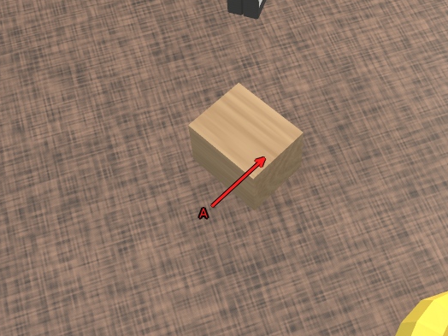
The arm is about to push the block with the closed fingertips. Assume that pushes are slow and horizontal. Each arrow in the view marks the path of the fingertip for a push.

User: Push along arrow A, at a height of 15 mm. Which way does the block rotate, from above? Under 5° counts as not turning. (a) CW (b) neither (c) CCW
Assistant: c
